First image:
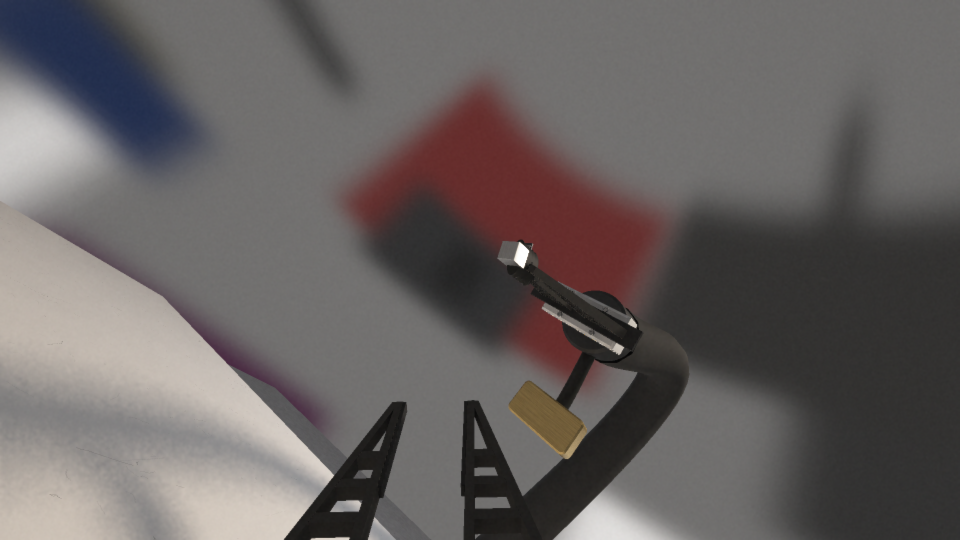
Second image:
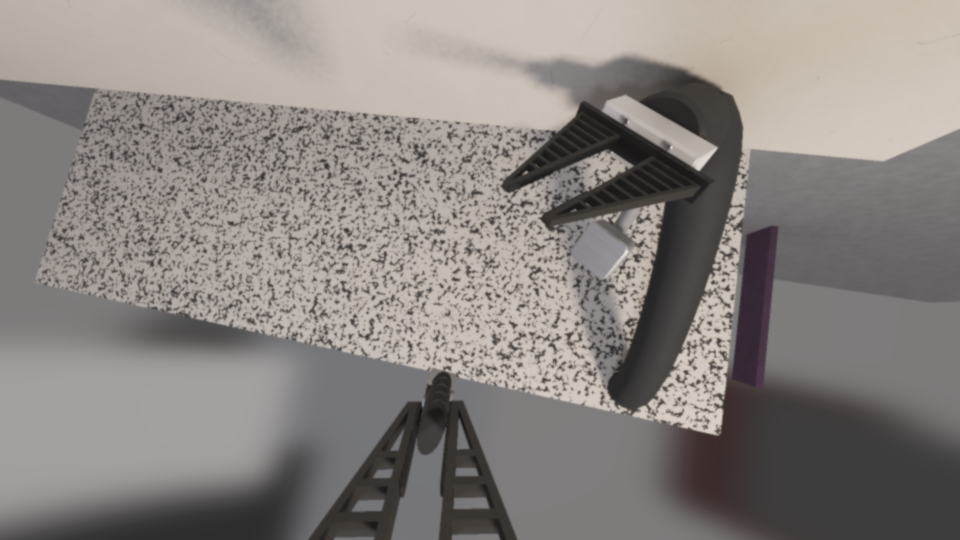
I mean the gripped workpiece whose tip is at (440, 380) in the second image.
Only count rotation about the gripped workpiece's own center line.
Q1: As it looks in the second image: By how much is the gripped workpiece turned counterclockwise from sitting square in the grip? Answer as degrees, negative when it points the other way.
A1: -17
